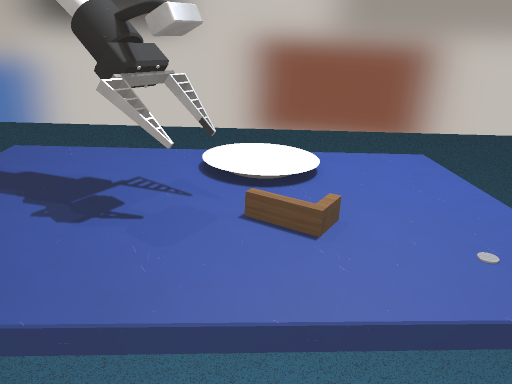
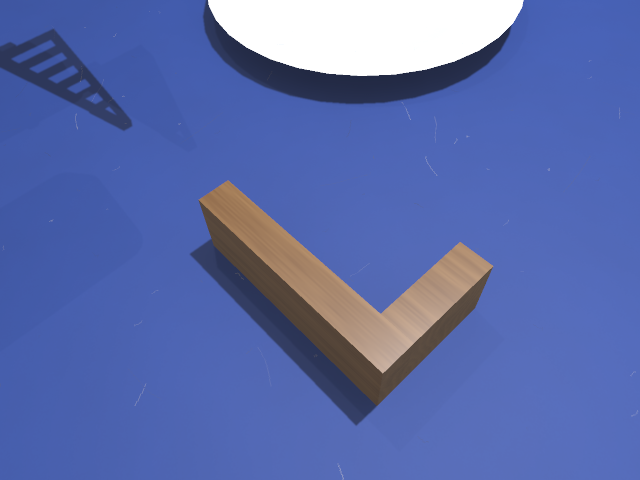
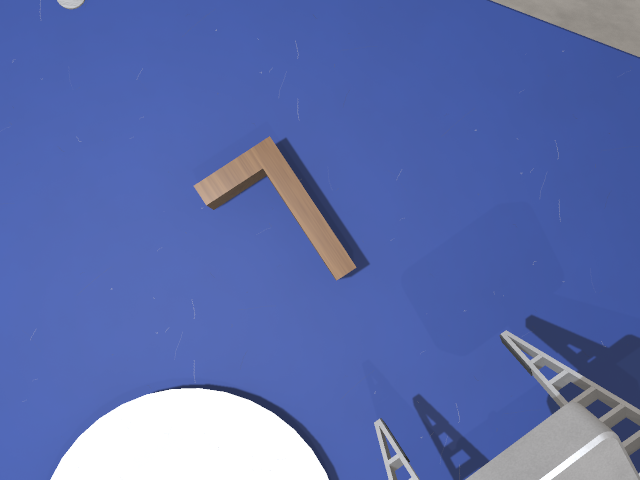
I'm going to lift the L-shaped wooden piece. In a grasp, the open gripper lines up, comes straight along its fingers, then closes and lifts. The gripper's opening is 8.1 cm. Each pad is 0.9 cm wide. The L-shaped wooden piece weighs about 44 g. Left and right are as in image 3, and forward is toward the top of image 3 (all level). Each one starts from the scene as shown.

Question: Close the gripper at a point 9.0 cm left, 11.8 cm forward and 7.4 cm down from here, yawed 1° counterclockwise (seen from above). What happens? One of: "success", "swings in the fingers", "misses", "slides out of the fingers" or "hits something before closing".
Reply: success

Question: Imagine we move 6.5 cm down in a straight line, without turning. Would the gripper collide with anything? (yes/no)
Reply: no

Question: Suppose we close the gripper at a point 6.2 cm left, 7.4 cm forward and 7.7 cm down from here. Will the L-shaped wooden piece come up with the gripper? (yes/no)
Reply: yes

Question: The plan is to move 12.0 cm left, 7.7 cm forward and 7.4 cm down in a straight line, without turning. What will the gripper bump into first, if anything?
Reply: The L-shaped wooden piece

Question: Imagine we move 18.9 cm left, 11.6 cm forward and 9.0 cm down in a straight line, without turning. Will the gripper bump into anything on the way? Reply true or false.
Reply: true

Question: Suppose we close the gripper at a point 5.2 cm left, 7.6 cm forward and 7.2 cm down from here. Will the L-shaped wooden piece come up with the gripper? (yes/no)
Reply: yes

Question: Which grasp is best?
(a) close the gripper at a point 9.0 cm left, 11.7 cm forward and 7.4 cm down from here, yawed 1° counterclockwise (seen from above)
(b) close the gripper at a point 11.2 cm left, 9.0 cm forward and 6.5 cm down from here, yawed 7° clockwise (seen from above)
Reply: (a)

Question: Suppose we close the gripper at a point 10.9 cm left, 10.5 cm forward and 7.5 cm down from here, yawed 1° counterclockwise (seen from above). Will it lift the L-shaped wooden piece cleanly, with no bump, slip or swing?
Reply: Yes

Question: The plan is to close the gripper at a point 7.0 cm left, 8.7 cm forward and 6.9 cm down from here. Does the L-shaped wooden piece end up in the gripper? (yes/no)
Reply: yes
